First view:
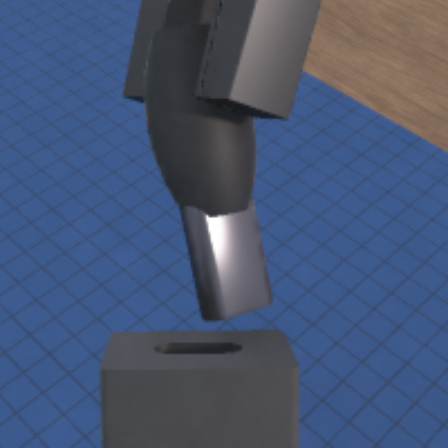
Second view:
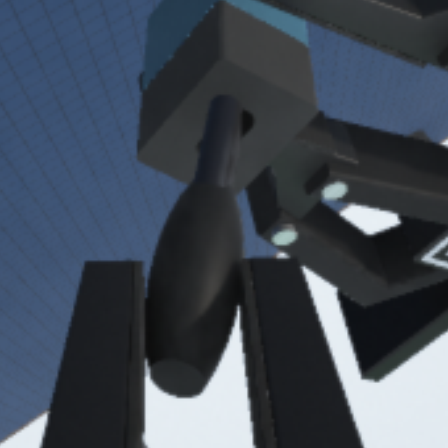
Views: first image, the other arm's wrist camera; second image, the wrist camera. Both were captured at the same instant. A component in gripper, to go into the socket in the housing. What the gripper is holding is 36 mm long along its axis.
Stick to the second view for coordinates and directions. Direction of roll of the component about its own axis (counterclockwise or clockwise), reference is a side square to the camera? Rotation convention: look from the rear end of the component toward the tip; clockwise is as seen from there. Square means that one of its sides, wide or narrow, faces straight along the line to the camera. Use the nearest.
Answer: counterclockwise

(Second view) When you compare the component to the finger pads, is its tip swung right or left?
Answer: right

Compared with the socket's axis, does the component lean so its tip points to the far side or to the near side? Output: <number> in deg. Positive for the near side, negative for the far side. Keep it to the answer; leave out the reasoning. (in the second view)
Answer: 6

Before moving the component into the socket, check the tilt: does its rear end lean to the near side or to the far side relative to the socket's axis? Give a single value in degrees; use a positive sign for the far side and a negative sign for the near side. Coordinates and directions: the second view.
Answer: 6

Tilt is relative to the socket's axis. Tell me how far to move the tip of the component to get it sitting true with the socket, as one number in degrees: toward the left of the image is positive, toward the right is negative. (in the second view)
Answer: 9°

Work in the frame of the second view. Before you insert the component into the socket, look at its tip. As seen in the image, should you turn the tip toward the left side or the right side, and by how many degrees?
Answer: The left side, 9 degrees

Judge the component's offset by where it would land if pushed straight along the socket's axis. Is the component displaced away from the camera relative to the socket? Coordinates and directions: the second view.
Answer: No

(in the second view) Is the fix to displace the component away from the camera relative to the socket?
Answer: Yes

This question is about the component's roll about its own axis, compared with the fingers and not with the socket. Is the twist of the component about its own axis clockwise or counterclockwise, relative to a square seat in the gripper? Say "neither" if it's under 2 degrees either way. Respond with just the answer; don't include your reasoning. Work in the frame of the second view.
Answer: neither

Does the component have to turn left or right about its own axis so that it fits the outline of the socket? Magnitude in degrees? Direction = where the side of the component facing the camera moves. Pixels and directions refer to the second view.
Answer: right, 33 degrees

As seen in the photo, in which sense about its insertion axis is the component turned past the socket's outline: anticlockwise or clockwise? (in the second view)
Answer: anticlockwise
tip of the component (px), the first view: (238, 311)
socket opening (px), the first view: (198, 348)
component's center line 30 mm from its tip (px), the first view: (191, 76)
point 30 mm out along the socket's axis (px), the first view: (195, 99)
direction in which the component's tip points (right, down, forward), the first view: [0.20, 0.98, 0.03]
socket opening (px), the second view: (225, 134)
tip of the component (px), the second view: (225, 119)
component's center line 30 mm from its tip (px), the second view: (186, 327)
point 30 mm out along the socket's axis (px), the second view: (230, 320)
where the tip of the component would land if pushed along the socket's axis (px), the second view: (225, 101)
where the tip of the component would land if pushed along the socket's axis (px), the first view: (238, 339)
